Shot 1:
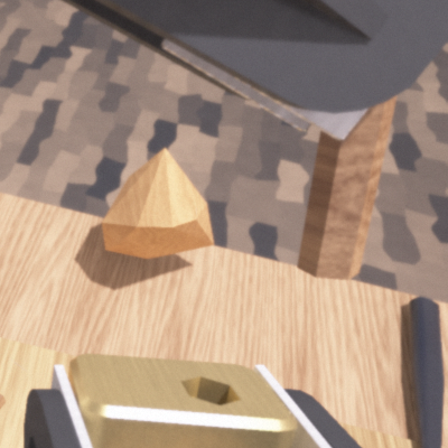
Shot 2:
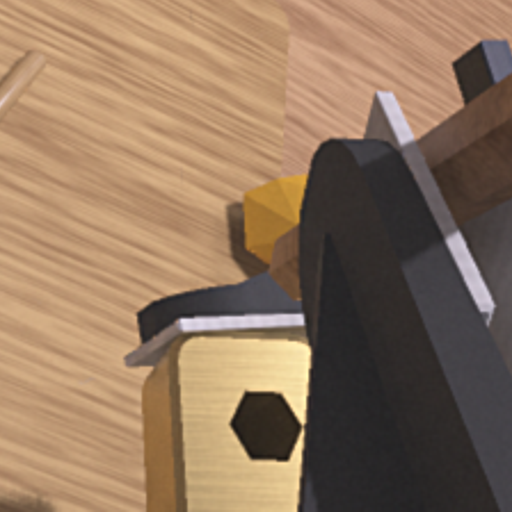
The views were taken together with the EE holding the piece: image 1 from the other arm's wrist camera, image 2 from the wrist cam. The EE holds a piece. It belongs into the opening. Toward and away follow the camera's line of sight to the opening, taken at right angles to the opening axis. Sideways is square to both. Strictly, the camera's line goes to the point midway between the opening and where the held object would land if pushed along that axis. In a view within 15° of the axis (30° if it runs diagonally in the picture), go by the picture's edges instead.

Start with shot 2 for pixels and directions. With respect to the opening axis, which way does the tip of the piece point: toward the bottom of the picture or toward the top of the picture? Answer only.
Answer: Up

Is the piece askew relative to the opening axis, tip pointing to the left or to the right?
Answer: Left

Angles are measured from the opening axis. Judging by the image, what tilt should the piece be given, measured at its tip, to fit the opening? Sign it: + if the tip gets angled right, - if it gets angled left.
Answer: 3.0°

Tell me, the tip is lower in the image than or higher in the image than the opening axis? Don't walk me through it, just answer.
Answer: Higher

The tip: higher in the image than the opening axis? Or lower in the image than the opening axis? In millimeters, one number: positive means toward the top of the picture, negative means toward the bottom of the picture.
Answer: 13.9

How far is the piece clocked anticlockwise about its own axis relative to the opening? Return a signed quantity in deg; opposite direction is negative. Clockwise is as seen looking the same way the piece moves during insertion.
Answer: 13.3
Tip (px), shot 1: [327, 270]
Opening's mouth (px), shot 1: [209, 390]
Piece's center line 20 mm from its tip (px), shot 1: [351, 144]
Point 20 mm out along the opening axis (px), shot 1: [231, 282]
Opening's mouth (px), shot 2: [266, 425]
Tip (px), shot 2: [300, 267]
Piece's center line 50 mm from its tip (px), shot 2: [495, 148]
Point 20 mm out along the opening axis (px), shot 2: [307, 395]
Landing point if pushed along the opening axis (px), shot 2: [256, 315]
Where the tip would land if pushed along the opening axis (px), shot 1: [295, 397]
